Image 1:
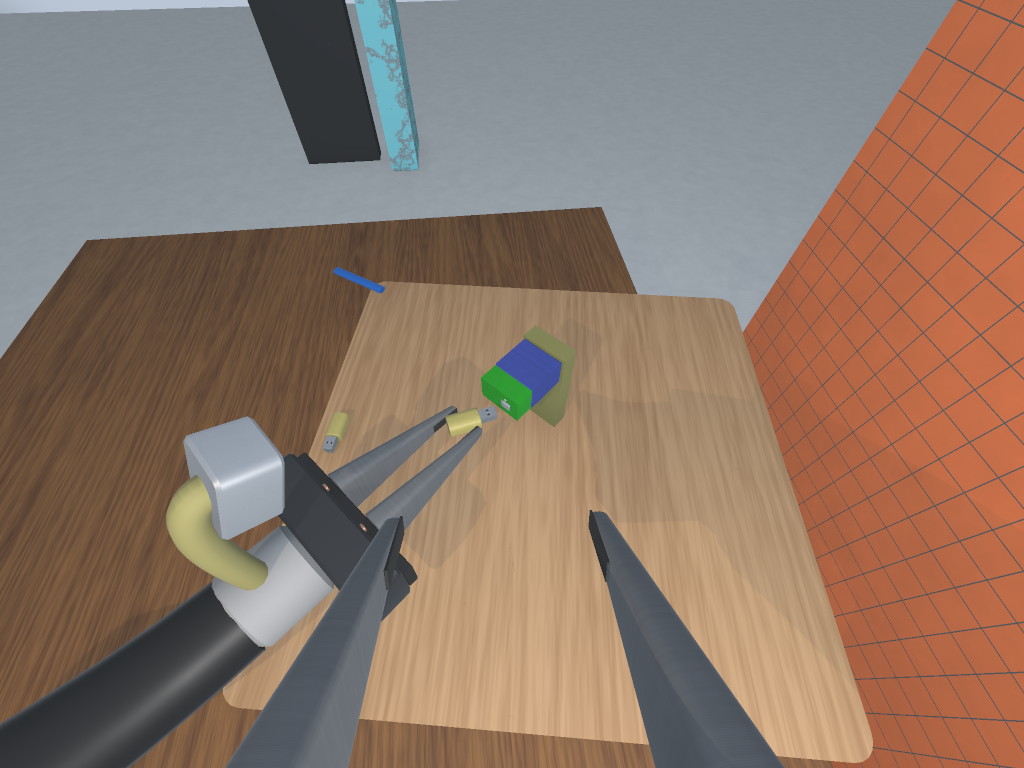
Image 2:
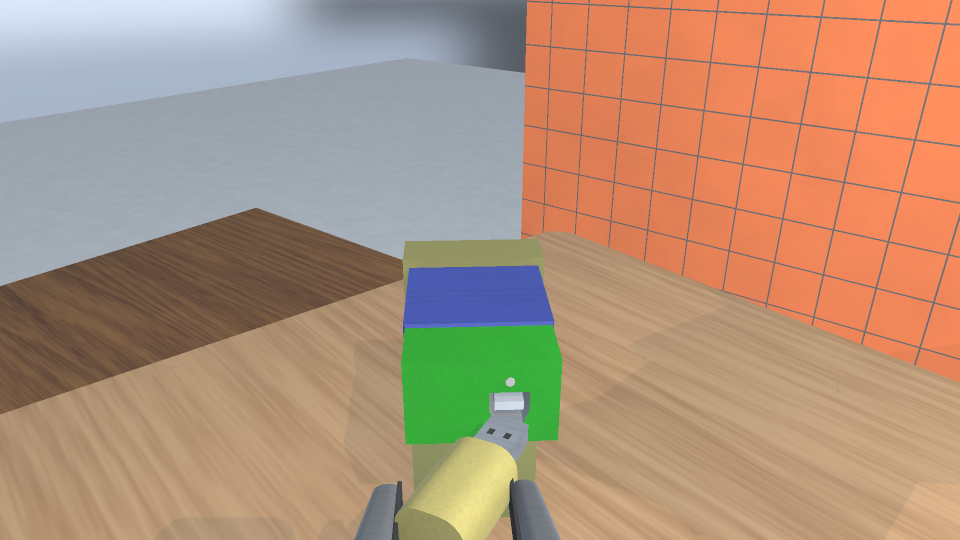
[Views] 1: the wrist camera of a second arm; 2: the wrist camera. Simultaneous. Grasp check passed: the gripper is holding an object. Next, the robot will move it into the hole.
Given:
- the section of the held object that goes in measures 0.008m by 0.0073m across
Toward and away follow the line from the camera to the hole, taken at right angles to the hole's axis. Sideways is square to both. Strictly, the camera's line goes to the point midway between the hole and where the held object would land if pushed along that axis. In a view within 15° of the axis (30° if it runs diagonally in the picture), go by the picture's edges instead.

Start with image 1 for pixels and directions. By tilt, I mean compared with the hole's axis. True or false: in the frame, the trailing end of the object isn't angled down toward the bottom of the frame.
True
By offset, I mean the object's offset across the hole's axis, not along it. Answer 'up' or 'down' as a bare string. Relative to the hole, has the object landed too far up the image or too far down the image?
up
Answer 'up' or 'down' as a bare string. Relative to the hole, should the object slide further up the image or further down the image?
down
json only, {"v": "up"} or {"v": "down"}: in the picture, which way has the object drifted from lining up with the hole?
{"v": "up"}
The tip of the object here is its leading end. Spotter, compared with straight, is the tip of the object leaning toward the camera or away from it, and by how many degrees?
Toward the camera, 10°
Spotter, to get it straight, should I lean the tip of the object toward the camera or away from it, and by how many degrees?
Away from the camera, 10°
